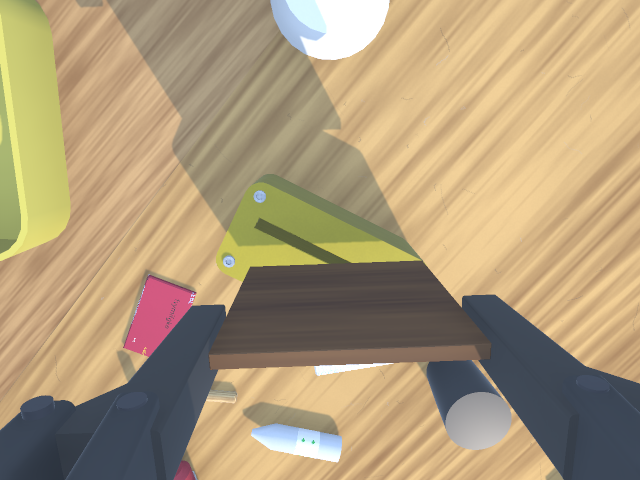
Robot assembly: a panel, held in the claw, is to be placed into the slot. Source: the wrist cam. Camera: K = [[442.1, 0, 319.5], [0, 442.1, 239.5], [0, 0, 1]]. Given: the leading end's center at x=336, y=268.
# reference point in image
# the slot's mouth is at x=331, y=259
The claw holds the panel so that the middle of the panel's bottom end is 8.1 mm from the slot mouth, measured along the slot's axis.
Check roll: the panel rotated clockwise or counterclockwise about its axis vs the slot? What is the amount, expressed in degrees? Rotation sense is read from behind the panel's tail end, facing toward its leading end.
29° counterclockwise
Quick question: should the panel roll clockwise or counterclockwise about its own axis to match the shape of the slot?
clockwise
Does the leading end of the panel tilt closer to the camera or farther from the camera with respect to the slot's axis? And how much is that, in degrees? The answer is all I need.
0°
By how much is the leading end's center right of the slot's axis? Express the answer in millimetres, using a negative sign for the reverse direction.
+1.1
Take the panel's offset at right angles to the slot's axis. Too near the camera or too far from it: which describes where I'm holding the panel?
Too far from it.
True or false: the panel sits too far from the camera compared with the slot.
True
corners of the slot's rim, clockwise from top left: x=259, y=218, x=406, y=289, x=400, y=298, x=254, y=228
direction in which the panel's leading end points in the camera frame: [-0.01, -0.24, 0.97]
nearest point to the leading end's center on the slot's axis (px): x=332, y=265
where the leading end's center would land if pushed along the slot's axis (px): x=335, y=262
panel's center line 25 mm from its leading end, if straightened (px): x=340, y=292
